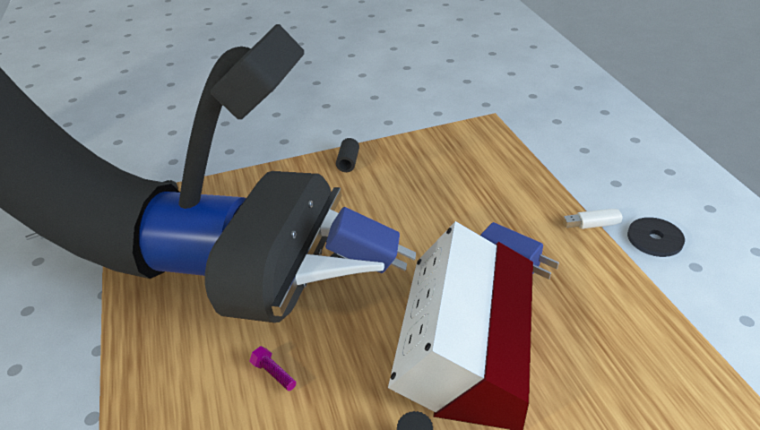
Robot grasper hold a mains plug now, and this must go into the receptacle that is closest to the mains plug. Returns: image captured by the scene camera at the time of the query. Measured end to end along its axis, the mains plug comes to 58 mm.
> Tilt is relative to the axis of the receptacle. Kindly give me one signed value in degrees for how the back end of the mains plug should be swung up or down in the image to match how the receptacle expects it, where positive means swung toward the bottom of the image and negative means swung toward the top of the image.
-4.6°
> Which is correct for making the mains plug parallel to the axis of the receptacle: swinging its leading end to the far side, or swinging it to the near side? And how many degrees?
Near side, 2.1°
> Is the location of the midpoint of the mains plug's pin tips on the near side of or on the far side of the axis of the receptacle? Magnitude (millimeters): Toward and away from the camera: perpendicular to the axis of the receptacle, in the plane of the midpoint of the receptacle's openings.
Hard to tell from this view: probably between 7 mm to the near side and 4 mm to the far side. A closer look or another angle would help.
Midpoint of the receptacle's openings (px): (429, 266)
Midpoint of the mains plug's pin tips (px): (410, 261)
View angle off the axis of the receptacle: 72.7°
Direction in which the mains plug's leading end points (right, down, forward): [0.88, 0.42, 0.23]
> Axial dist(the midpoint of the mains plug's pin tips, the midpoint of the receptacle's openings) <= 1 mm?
No
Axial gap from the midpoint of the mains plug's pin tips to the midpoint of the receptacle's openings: 13 mm
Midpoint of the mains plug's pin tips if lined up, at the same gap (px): (413, 257)
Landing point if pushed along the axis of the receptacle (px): (426, 271)
